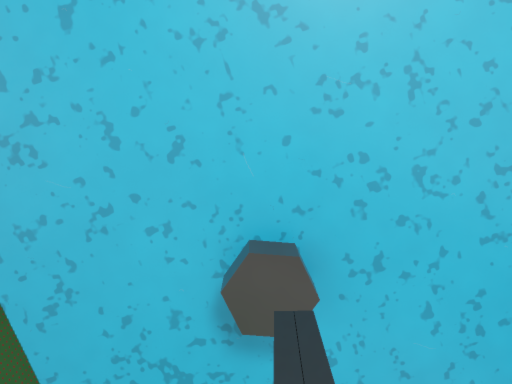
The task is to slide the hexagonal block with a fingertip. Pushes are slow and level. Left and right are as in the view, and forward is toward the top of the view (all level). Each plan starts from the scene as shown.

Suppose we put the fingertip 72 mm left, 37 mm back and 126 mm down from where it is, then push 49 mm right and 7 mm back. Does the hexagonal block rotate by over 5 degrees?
No

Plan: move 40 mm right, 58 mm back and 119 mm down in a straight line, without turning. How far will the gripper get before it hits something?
All the way
